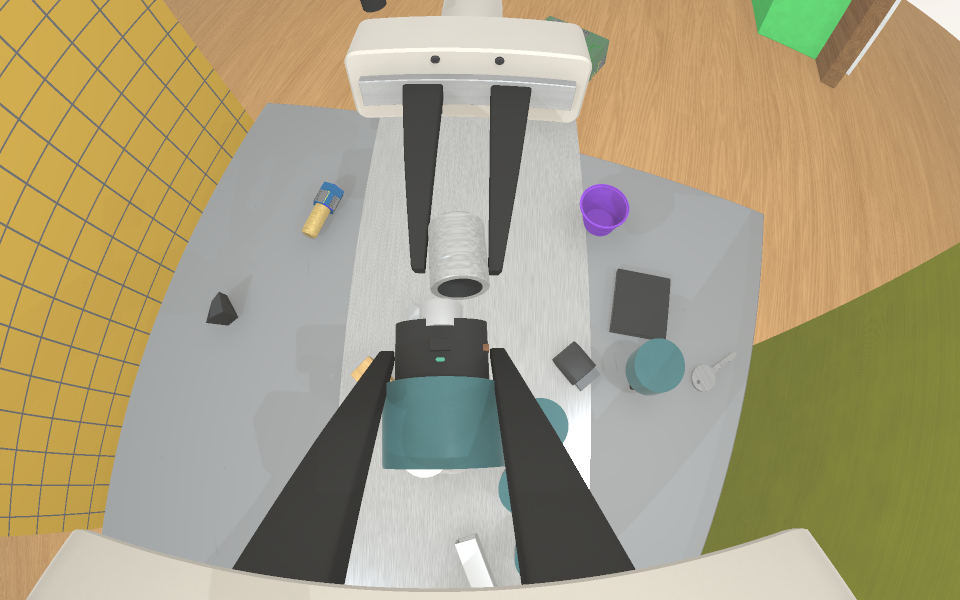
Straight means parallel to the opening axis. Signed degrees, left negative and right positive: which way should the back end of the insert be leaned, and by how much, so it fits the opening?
+2°
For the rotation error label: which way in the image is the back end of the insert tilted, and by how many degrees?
Left, 2°
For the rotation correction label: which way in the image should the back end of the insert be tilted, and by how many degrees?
Right, 2°
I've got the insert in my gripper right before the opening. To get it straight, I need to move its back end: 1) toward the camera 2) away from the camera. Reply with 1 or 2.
1
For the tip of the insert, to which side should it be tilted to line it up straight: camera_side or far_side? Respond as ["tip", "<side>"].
["tip", "far_side"]
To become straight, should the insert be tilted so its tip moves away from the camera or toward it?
It should be tilted so its tip moves away from the camera.
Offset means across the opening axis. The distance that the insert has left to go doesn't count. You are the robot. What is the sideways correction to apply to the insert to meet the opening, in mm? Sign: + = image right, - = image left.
+8 mm
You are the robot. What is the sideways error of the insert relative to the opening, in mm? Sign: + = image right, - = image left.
-8 mm
